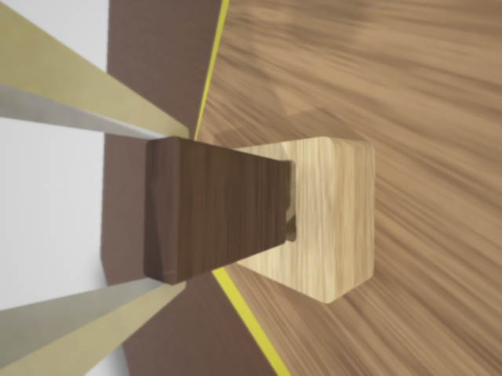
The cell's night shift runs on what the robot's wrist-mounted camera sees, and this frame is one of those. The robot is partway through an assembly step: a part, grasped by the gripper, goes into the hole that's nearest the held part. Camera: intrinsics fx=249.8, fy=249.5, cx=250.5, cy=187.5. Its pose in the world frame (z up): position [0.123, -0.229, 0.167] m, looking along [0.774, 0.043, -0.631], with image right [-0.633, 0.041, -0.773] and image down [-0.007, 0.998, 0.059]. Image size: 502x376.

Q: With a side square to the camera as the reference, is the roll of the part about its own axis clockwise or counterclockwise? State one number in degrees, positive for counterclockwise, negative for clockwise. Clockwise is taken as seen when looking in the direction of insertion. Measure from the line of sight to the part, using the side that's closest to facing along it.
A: -5
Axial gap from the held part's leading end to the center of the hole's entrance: 11.7 mm

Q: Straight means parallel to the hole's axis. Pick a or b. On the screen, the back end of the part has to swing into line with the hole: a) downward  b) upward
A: a

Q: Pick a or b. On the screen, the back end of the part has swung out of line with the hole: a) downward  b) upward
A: b
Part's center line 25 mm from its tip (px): x=250, y=203
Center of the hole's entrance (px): x=283, y=200

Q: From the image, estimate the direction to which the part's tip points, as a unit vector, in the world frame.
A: [0.29, 0.08, -0.95]

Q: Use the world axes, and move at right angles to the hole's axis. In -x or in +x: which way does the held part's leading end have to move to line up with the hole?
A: +x

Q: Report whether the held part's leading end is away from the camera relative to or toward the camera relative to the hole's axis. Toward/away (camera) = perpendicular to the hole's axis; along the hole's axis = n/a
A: Toward

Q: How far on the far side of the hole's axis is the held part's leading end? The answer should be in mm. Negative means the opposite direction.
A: -1.9

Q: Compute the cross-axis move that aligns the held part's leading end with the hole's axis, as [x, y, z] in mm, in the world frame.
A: [2.0, 0.0, 0.0]
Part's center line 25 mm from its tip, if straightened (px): x=241, y=206
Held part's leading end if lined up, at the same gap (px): x=270, y=202
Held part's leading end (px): x=273, y=202

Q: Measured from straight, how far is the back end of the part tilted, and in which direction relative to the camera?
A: 17°, toward the camera

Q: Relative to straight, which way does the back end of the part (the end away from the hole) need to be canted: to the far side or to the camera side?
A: Far side
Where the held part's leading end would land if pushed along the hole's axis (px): x=285, y=200
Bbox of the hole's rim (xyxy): [271, 159, 296, 243]
